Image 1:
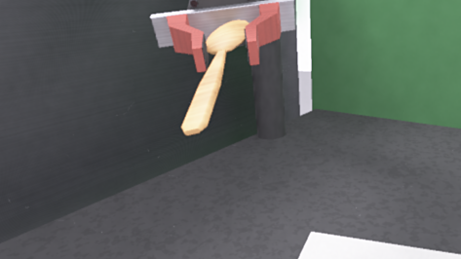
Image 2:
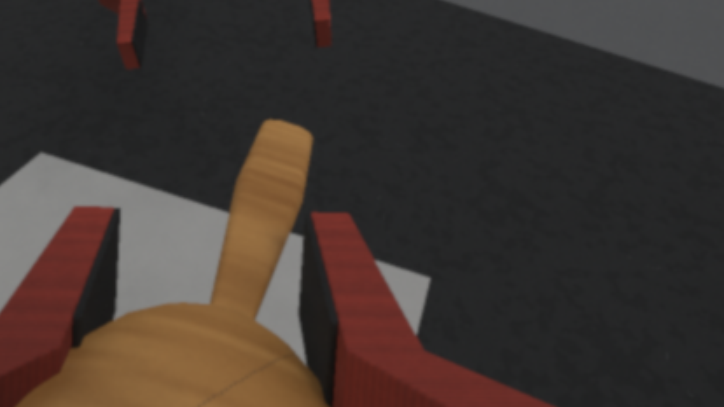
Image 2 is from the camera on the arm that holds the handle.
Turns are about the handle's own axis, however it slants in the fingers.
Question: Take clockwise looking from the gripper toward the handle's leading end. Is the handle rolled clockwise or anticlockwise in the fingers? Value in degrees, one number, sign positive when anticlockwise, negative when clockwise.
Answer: -13
